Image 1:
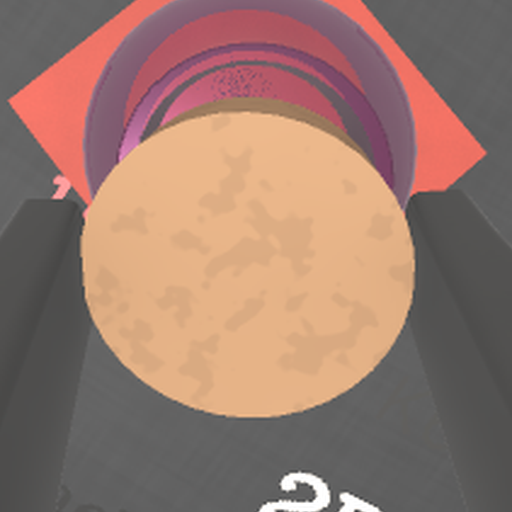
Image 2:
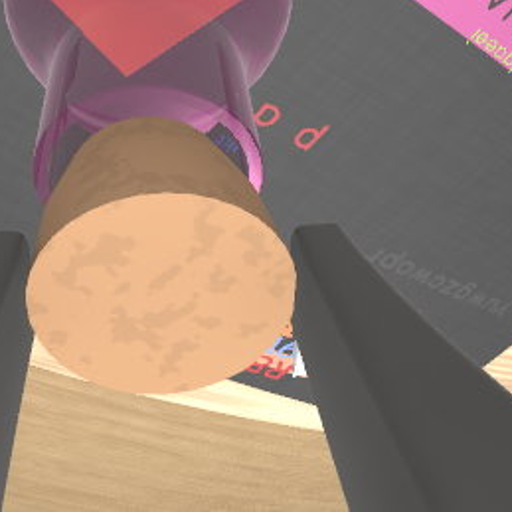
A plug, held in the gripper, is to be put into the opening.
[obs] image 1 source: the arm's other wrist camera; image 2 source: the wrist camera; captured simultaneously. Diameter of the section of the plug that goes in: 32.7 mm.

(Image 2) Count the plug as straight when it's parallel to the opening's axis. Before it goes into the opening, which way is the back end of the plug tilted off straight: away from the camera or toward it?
The back end is tilted 10° toward the camera.
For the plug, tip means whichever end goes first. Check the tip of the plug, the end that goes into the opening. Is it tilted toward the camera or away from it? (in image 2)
Away from it
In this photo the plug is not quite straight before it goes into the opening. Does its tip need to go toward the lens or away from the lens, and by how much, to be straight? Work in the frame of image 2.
Toward the lens, 10°
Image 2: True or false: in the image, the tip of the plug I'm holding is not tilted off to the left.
False
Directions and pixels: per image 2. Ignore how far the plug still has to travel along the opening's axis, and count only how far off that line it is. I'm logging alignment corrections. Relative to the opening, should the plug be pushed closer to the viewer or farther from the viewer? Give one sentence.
It should be pushed farther from the viewer.
